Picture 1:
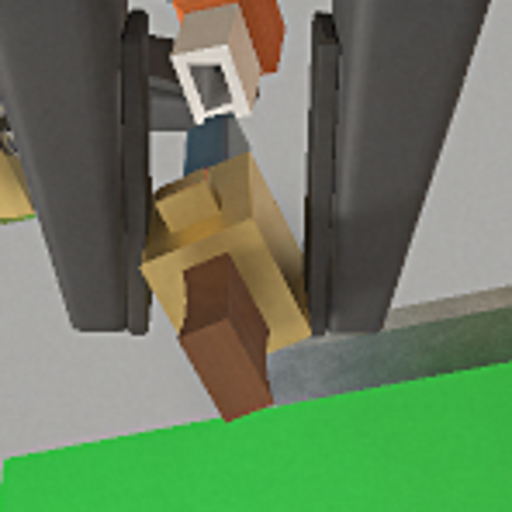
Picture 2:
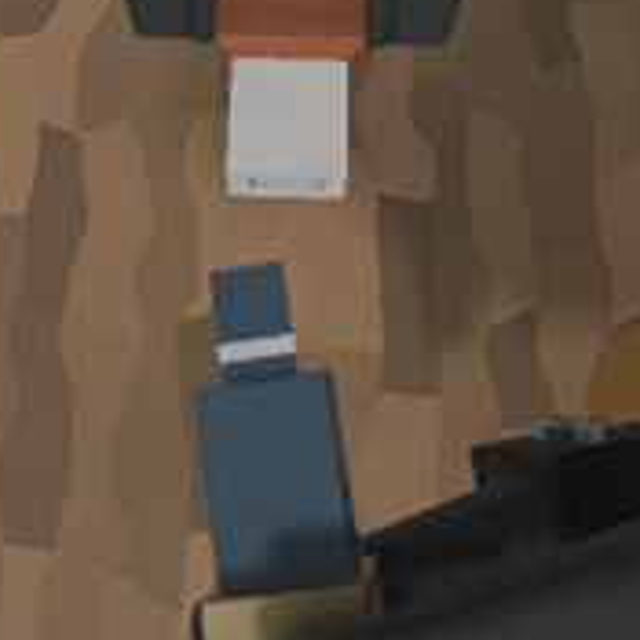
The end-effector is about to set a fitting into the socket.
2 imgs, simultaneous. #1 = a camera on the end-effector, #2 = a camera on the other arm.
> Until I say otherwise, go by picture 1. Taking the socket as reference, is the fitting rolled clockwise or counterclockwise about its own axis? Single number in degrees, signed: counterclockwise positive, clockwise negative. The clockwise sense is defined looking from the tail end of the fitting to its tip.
9
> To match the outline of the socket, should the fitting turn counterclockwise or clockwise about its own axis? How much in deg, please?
Clockwise, 9°
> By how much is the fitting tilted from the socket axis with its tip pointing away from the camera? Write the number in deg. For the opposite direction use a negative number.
14
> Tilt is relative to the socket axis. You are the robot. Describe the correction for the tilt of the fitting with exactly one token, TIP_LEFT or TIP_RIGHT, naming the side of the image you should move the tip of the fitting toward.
TIP_RIGHT
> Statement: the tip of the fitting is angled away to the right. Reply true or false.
false
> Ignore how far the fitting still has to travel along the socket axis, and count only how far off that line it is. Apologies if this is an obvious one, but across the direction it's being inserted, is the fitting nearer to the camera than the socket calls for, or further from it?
further
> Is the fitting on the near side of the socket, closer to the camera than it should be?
No
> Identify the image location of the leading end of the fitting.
(228, 134)
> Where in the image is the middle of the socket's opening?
(211, 85)
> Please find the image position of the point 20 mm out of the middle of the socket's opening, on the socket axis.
(183, 188)
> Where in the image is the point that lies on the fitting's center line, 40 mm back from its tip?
(226, 311)
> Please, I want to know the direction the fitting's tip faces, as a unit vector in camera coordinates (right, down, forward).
[0.00, -0.43, 0.90]
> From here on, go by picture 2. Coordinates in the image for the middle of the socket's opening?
(286, 185)
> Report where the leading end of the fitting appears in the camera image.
(248, 266)
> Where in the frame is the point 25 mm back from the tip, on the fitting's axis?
(293, 597)
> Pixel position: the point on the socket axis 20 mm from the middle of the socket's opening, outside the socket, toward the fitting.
(279, 440)
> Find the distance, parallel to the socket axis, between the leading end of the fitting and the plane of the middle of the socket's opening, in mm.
6.4 mm
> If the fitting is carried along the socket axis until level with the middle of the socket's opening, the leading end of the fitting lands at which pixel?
(251, 191)
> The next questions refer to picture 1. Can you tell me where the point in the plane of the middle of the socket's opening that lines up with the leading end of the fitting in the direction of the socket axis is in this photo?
(236, 103)
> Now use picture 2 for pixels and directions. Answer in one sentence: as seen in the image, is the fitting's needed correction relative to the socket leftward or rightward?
Its needed correction is rightward.
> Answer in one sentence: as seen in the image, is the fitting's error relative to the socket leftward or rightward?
Its error is leftward.
